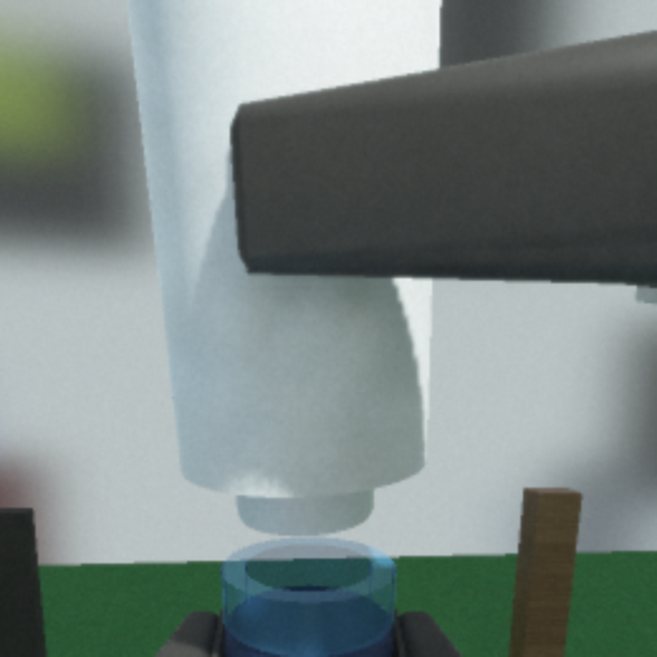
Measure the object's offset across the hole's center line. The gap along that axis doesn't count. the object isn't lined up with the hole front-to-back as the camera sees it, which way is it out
forward, toward the camera
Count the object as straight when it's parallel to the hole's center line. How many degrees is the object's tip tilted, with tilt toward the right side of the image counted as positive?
2.2°
